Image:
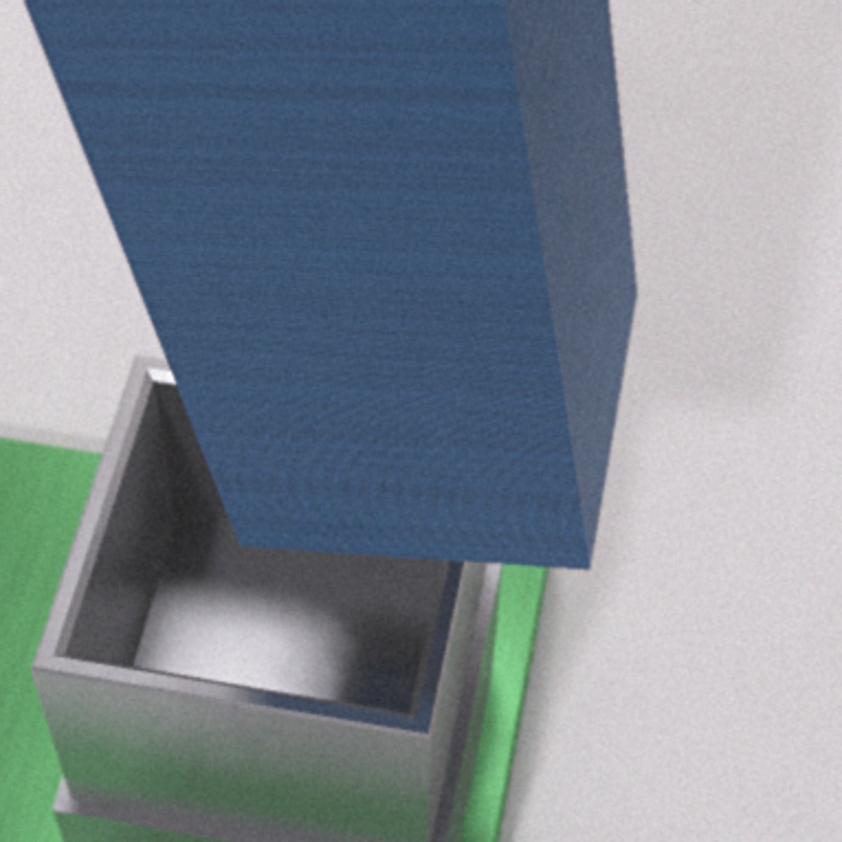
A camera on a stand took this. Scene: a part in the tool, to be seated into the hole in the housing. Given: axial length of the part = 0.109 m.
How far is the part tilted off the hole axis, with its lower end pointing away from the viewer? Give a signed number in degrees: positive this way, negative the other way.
-3

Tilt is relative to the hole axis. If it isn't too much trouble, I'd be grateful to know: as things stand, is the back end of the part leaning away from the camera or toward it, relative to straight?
Away

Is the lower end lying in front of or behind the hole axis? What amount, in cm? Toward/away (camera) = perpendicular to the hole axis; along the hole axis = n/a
Behind, 0.5 cm

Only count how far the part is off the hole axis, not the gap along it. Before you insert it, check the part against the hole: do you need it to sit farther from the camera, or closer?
Closer

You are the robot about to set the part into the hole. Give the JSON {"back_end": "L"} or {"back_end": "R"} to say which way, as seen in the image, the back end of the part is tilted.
{"back_end": "L"}

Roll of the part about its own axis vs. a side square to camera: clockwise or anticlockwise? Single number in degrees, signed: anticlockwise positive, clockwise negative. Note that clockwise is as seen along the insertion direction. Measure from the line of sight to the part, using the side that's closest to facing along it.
-21

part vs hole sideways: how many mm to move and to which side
21 mm, left

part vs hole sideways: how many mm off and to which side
21 mm, right
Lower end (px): x=444, y=416
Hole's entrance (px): x=274, y=534
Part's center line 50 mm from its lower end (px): x=371, y=101
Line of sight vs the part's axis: 40 degrees
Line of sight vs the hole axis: 33 degrees
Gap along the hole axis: 1.7 cm
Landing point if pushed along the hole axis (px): x=441, y=496
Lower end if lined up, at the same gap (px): x=267, y=455
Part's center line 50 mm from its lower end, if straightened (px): x=455, y=111
